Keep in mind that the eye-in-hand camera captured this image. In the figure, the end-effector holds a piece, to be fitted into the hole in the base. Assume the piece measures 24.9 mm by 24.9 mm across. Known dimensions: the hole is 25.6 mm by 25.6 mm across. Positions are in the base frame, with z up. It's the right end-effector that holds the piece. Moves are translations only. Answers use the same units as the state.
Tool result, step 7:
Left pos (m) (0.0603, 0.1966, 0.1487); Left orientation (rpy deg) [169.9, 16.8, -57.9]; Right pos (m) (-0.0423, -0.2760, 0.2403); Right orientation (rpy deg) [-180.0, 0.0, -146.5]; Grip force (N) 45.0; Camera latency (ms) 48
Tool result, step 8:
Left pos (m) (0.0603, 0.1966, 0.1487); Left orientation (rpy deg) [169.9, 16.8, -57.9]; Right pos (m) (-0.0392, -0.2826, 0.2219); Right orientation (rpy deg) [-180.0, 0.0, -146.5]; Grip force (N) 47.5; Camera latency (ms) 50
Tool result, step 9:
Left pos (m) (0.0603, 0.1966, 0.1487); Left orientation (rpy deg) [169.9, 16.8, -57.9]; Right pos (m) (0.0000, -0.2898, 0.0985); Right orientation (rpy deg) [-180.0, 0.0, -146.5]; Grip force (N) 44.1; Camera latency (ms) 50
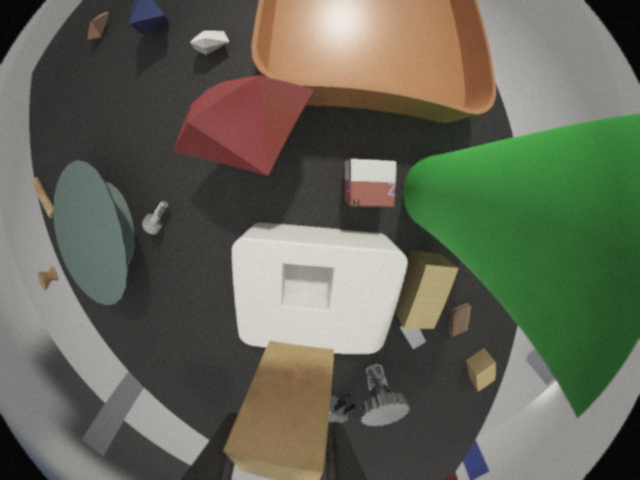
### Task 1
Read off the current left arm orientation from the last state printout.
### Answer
[169.9, 16.8, -57.9]

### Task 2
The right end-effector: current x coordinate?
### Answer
0.0000

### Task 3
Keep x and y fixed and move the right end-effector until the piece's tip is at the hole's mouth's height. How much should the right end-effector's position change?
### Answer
(0.0000, 0.0000, -0.0380)

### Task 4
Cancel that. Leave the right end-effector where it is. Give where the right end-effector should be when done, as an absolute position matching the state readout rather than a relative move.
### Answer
(0.0000, -0.2898, 0.0985)
